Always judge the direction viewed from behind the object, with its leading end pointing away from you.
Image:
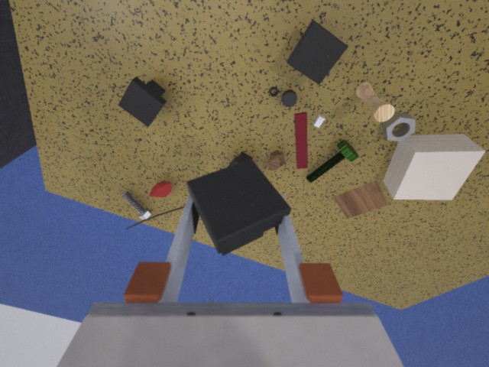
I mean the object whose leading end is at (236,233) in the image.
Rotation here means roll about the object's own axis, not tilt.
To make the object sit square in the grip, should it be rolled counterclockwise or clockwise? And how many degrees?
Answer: 28° clockwise
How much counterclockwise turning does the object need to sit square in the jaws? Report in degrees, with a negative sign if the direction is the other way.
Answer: -28
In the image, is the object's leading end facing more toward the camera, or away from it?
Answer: away
